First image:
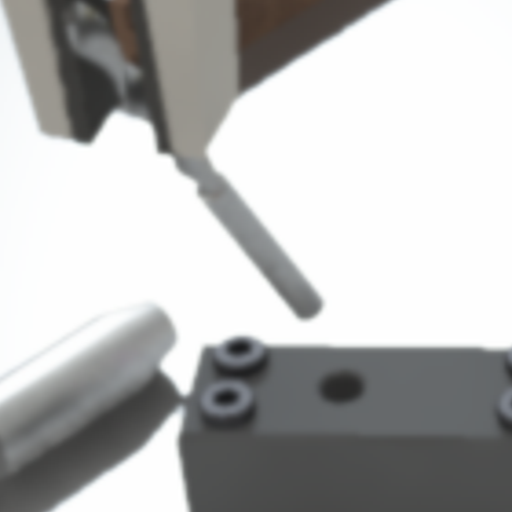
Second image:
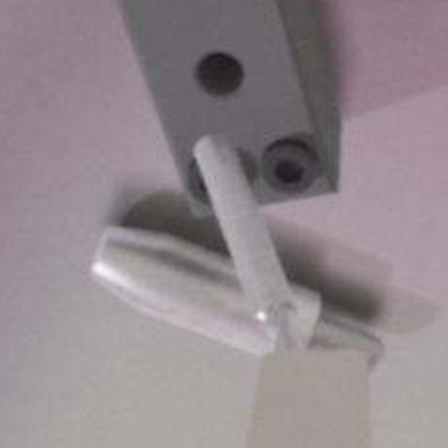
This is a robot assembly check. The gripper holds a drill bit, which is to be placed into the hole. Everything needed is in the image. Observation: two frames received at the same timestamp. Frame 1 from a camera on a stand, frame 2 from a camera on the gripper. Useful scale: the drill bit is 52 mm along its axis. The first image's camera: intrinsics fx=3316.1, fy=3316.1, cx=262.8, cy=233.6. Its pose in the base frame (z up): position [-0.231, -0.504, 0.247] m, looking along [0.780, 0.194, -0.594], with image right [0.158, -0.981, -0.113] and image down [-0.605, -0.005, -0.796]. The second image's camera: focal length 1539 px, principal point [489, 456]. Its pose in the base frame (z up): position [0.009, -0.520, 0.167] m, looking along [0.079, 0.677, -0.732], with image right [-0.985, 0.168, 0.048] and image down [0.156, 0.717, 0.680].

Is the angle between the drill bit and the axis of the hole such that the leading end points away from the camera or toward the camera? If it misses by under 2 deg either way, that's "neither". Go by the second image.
Toward

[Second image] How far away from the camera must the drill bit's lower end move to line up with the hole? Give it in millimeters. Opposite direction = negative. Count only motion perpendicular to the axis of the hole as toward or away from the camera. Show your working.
The second image: leading end at [212, 145], hole at [221, 75]
The first image: leading end at [311, 310], hole at [342, 386]
Let g be the gap along the axis, d the offset away from the second image's camera, and s the offset to the right in the second image
s ≈ 0.3 mm
In the second image it looks 7.2 mm out along the axis: 0.49 g + 0.87 d = 7.2
In the first image it looks 8.6 mm out along the axis: 0.77 g + 0.38 d - 0.51 s = 8.6
Solving: g = 10.1 mm, d = 2.6 mm
So: -2.6

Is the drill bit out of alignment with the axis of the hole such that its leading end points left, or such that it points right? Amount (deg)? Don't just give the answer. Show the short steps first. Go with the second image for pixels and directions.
Leading end at [212, 145]
20 mm back along its center line: [267, 291]
If it were straight, that would be at [195, 258]
The difference has a component of 77.8 px right
At about 10.6 px/mm, that's 77.8 / 10.6 = 7.3 mm
Its back end leans asin(7.3 / 20) = 21° that way, so its leading end points left
So: Left, 21 deg
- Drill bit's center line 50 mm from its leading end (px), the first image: [82, 27]
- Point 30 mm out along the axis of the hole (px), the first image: [313, 166]
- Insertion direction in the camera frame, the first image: [0.11, 0.80, 0.59]
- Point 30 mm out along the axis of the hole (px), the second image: [195, 235]
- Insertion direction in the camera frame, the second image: [-0.05, -0.68, 0.73]
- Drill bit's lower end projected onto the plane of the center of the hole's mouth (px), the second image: [220, 95]
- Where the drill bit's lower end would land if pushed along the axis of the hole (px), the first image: [321, 382]

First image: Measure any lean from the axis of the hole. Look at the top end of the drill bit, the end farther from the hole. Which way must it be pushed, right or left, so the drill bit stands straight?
Right

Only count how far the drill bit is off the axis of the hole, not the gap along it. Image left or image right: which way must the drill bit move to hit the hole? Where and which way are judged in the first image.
Image right

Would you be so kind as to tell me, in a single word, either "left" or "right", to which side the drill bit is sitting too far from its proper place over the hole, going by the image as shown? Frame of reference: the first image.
left
